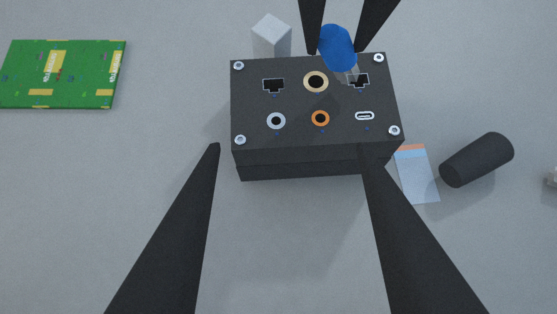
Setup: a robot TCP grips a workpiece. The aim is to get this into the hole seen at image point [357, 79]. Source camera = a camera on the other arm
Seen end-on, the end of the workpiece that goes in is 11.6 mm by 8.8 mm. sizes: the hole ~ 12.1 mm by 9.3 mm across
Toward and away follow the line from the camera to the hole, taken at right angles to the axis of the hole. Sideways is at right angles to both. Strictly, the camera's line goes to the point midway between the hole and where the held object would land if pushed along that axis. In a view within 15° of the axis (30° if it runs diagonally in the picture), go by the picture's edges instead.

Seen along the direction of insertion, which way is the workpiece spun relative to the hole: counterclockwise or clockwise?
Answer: It's spun clockwise.

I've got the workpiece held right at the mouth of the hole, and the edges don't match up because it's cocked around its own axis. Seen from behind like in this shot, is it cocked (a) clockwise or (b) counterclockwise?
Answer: a

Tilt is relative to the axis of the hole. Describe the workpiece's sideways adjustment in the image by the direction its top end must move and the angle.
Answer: Right, 22°

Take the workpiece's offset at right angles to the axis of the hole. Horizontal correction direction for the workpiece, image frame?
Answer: right

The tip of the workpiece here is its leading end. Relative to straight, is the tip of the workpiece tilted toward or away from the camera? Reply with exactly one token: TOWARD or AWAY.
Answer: AWAY

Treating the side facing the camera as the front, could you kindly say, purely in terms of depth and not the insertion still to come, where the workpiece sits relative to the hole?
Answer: In front of it
